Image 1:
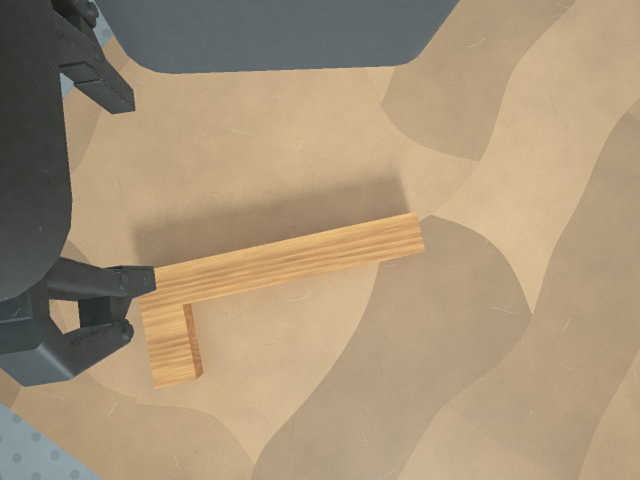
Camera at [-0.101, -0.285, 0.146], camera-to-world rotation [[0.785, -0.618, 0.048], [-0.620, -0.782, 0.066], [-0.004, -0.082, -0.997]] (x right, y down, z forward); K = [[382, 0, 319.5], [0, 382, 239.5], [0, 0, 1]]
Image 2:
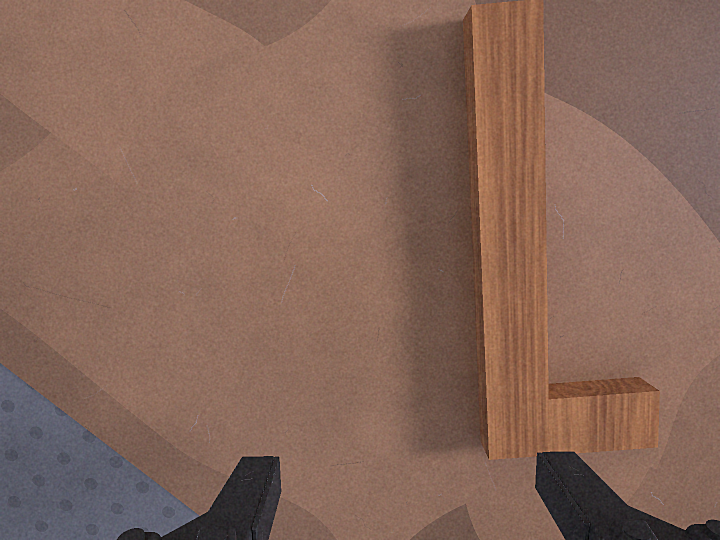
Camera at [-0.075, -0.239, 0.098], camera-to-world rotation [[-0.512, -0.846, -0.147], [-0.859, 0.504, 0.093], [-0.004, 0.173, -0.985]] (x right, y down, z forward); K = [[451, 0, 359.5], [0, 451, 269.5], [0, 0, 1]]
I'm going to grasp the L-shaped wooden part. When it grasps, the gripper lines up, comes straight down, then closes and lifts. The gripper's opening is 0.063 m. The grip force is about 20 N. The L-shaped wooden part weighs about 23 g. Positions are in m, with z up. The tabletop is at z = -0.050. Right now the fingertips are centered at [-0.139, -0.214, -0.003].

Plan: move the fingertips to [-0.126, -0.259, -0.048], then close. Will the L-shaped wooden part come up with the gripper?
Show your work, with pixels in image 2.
Open fingertips: [397, 295] and [588, 292]
Their height above the table: 0.002 m
Way in: clear.
The fingers overlap it by 0.009 m from their tips.
Width at the pads: 0.019 m
Once gripped, the pads press on it head-on.
Weight: about 23 g
Center of mass: [526, 283], 0.006 m horizontally from the middle of where it's gripped
The pads can hold that.
Answer: Yes
